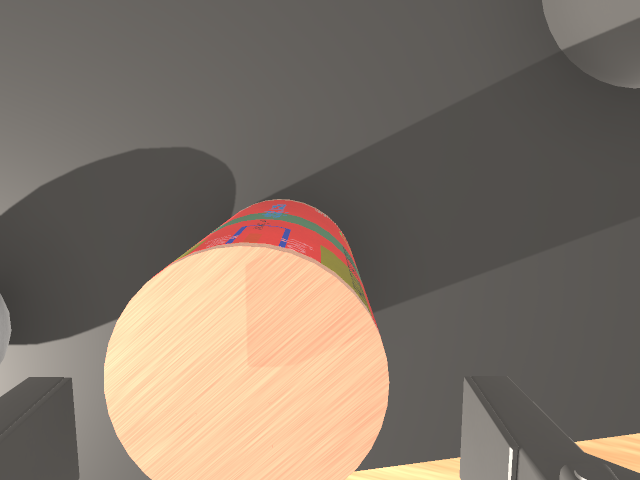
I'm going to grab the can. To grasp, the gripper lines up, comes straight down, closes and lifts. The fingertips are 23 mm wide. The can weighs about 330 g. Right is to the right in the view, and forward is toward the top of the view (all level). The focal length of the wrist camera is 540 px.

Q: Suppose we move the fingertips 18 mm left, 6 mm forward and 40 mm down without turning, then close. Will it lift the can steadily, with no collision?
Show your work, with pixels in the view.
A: Open fingertips: [72, 334] and [359, 334]
Their height above the table: 95 mm
Way in: a finger hits the can at [369, 328].
Answer: No.
